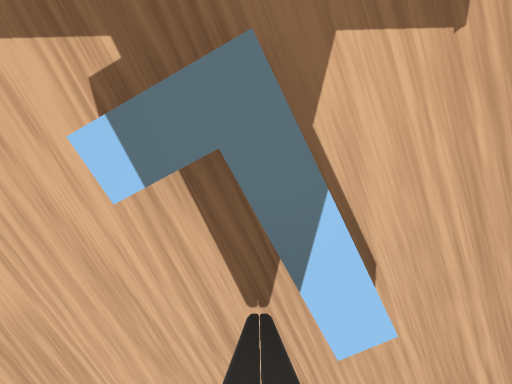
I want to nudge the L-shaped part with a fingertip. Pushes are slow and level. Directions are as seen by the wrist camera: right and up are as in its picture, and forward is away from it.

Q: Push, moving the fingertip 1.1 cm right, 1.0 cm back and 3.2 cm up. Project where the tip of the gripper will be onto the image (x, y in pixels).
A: (299, 220)

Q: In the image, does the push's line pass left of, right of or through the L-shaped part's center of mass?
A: Right of it

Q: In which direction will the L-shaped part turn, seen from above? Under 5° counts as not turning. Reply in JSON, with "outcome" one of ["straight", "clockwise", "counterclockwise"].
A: {"outcome": "counterclockwise"}

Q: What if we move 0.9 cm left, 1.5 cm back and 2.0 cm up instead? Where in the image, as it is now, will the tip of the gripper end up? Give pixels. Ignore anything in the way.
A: (224, 269)
